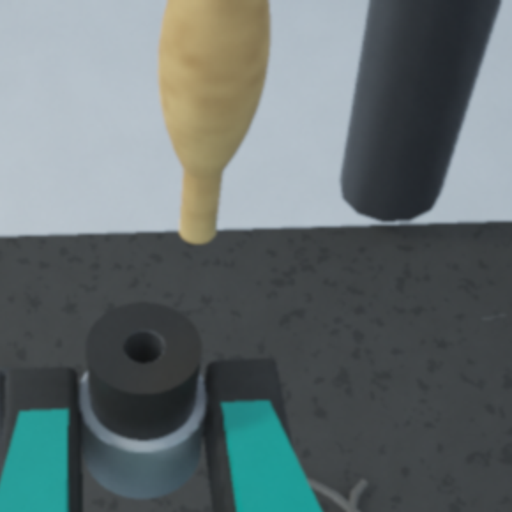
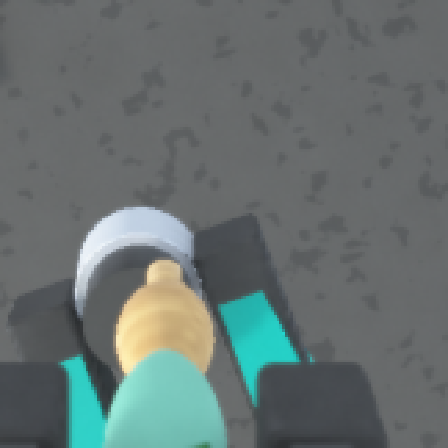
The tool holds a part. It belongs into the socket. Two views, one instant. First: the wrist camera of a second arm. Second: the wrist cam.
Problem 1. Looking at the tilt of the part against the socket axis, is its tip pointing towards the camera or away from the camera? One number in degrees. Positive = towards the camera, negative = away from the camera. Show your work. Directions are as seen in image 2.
If it were straight, the part would be seen about 18° from end-on
It's seen about 18° from end-on
Its tail end leans 18 - 18 = 0°
Answer: 0
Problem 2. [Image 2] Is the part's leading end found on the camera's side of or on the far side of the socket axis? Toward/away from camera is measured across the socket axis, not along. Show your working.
Image 2: tip at (164, 276), socket at (138, 321)
Image 1: tip at (197, 231), socket at (143, 346)
Let g be the gap along the axis, d the offset away from image 2's camera, and s the offset to the right in image 2
s ≈ 3.2 mm
In image 2 it looks -5.6 mm out along the axis: 0.33 g + 0.94 d - 0.02 s = -5.6
In image 1 it looks 13.6 mm out along the axis: 0.62 g - 0.75 d - 0.24 s = 13.6
Solving: g = 11.3 mm, d = -9.8 mm
Answer: Camera's side
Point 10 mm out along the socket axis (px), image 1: (144, 291)
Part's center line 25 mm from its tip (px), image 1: (216, 27)
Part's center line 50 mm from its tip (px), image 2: (165, 444)
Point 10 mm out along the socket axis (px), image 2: (136, 348)
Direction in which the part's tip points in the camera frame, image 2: [0.00, -0.26, 0.97]
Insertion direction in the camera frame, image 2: [0.00, -0.26, 0.97]
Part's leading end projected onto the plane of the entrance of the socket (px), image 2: (164, 249)
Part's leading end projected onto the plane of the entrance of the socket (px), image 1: (191, 295)
